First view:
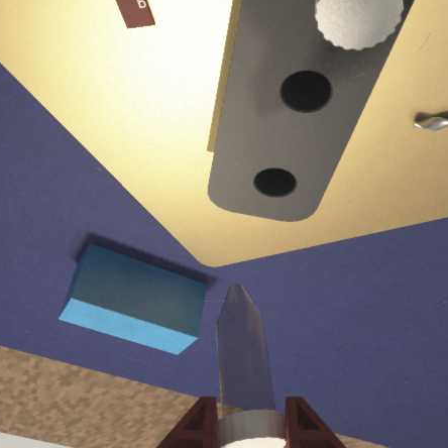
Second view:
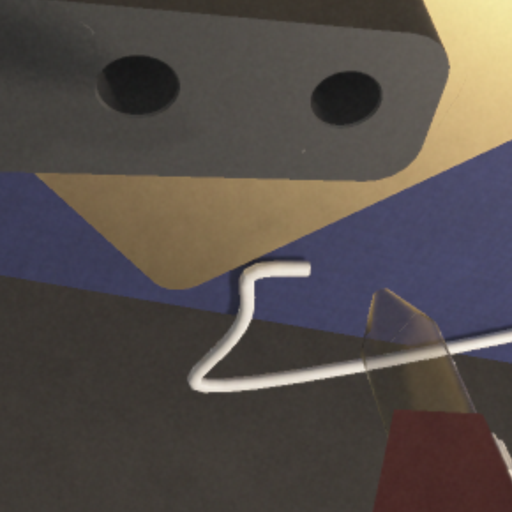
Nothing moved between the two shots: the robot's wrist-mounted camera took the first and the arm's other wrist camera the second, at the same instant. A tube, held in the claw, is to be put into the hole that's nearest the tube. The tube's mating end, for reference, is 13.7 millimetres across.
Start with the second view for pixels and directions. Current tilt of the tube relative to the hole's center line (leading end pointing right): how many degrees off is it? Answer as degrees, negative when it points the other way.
-4

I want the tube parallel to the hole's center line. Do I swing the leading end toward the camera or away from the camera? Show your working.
Leading end at (382, 296)
20 mm back along its center line: (414, 378)
If it were straight, that would be at (408, 394)
The difference has a component of 11.9 px toward the camera
At about 3.3 px/mm, that's 11.9 / 3.3 = 3.6 mm
Its back end leans asin(3.6 / 20) = 10° that way, so its leading end points away from the camera
Answer: toward

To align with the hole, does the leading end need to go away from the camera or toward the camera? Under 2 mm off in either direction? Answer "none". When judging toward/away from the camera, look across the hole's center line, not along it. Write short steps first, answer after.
The second view: leading end at (382, 296), hole at (345, 100)
The first view: leading end at (235, 286), hole at (275, 183)
Let g be the gap along the axis, d the offset away from the second view's camera, and s the offset to the right in the second view
s ≈ -3.4 mm
In the second view it looks 35.0 mm out along the axis: 0.67 g + 0.75 d + 0.01 s = 35.0
In the first view it looks -9.4 mm across the axis (right is positive): -0.97 d + 0.26 s = -9.4
Solving: g = 42.5 mm, d = 8.8 mm
Answer: toward

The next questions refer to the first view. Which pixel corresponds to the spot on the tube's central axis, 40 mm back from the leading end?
(250, 427)

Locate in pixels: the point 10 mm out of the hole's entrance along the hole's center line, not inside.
(273, 205)

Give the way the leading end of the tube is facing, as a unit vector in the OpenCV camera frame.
[-0.11, -0.79, 0.61]

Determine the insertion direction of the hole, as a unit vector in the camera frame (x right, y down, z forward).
[0.08, -0.77, 0.63]

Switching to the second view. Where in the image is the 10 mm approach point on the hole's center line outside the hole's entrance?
(355, 132)

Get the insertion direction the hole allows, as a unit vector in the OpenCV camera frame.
[-0.25, -0.64, 0.72]

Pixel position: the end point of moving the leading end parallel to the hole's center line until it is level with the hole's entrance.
(338, 134)

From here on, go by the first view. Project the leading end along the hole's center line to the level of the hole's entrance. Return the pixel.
(248, 179)

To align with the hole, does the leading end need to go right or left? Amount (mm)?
right, 9.4 mm
